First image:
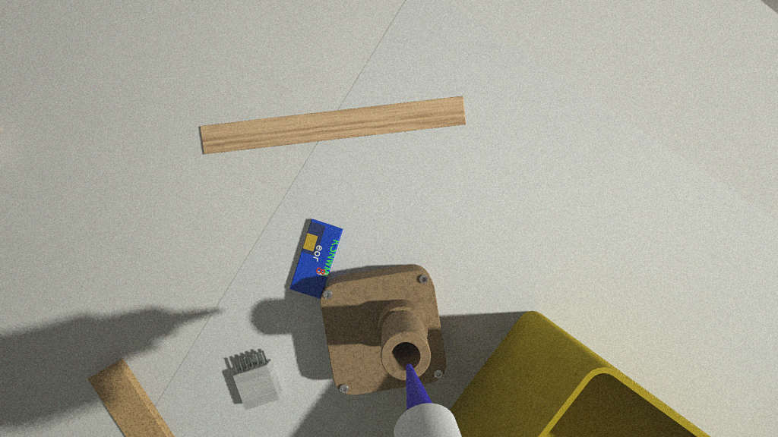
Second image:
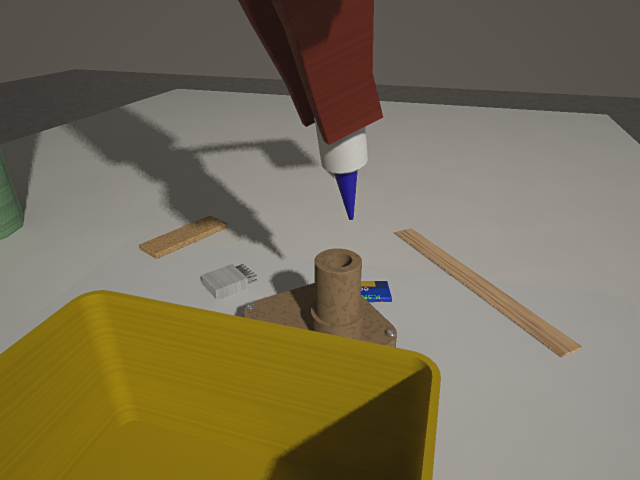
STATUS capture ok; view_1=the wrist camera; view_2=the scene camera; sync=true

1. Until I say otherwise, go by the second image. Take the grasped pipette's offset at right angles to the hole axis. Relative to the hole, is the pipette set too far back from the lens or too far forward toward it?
Too far back from the lens, 2 mm.
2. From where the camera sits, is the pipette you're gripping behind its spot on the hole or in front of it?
Behind
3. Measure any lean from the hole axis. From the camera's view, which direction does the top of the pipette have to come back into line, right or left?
Right
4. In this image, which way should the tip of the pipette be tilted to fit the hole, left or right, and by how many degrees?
Left, 7 degrees
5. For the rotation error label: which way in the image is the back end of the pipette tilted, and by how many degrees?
Left, 7°
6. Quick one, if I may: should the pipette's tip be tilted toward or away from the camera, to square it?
Toward
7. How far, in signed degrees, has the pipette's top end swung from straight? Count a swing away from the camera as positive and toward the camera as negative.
-10°
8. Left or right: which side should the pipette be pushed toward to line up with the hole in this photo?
left
